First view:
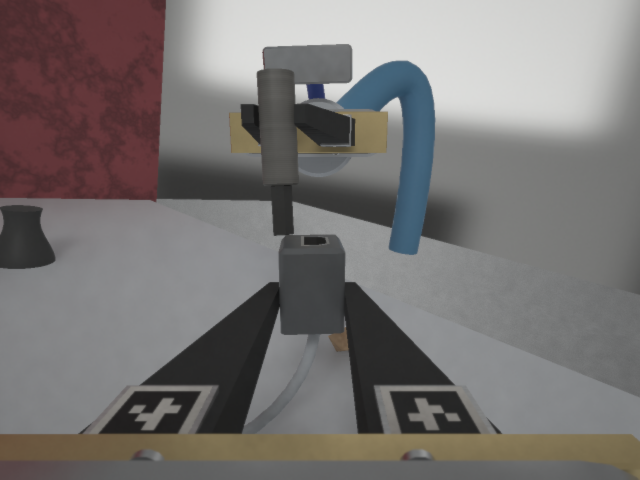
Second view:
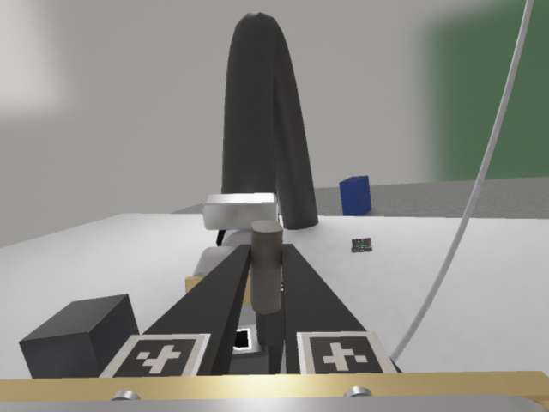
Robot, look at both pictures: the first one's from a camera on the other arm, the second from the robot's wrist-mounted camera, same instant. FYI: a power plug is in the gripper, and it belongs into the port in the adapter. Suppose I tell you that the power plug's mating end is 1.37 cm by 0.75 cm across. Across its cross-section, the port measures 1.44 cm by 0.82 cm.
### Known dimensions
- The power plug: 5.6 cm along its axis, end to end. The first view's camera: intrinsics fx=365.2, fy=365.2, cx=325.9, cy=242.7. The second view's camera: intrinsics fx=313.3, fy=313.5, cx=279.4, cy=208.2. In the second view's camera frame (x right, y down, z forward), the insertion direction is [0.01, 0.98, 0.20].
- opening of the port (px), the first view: (314, 240)
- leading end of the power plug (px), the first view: (283, 233)
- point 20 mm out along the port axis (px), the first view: (314, 186)
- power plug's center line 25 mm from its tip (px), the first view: (280, 166)
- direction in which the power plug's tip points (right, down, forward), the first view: [0.03, 0.99, 0.16]
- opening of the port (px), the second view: (240, 339)
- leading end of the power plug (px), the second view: (264, 337)
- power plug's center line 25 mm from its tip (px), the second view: (265, 290)
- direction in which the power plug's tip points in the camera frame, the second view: [-0.03, 0.97, 0.26]
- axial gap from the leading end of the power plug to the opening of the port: 2.3 mm
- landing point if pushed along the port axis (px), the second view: (264, 341)
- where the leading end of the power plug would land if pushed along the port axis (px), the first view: (283, 238)
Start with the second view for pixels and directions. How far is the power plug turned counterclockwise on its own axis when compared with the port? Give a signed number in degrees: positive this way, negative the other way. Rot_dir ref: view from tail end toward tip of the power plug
4
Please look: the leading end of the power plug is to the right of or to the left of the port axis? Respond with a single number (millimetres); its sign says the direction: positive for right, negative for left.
11.9
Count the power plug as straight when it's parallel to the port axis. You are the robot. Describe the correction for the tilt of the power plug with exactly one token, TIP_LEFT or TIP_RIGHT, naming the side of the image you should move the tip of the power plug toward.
TIP_RIGHT
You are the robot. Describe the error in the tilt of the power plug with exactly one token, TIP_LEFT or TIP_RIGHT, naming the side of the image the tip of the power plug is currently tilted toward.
TIP_LEFT
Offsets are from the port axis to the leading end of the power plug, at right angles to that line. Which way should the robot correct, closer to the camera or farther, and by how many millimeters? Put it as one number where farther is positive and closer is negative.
+3.3 mm
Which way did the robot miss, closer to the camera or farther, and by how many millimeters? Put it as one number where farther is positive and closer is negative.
-3.3 mm
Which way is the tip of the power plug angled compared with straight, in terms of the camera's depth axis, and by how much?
Away from the camera, 4°
